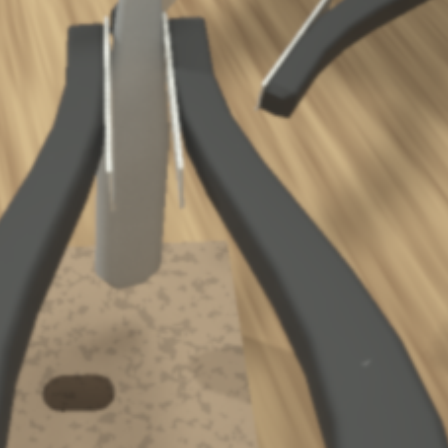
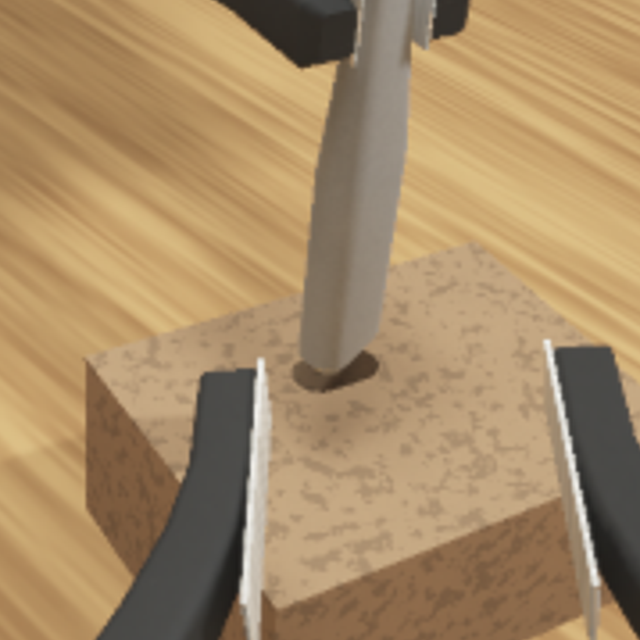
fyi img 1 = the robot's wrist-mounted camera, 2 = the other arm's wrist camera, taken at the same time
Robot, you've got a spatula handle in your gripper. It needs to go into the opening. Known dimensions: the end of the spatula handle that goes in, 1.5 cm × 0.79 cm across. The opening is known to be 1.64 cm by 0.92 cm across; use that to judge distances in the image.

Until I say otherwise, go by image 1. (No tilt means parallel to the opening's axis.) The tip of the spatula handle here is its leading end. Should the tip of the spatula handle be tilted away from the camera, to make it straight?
Yes
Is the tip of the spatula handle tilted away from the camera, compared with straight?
No
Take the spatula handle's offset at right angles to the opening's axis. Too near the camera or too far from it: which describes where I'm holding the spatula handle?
Too far from it.
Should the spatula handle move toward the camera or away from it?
toward
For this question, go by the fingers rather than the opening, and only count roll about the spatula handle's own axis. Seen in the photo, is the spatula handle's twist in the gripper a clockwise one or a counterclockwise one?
It's a counterclockwise twist.
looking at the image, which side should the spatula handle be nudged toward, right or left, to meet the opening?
left
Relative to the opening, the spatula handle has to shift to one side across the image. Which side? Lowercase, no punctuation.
left
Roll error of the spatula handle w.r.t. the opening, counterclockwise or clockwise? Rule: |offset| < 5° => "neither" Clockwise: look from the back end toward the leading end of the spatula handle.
counterclockwise
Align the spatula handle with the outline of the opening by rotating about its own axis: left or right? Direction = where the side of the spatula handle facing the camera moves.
left
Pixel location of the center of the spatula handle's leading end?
(127, 279)
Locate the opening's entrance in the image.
(78, 392)
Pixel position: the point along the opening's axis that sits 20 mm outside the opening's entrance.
(70, 337)
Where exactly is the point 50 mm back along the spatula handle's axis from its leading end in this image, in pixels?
(135, 91)
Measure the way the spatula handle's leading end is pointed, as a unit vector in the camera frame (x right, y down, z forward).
[0.02, 0.85, 0.53]
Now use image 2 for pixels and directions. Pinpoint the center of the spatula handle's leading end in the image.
(336, 355)
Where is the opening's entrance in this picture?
(335, 369)
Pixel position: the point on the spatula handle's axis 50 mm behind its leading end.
(370, 86)
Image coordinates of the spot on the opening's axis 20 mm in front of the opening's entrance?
(348, 274)
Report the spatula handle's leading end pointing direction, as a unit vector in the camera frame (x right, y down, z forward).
[-0.04, 0.65, 0.76]
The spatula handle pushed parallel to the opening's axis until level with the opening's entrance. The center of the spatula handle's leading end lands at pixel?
(323, 446)
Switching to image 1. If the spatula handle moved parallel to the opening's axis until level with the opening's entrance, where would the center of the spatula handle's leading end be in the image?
(132, 331)
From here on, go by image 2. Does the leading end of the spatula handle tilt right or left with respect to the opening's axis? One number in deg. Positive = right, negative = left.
1
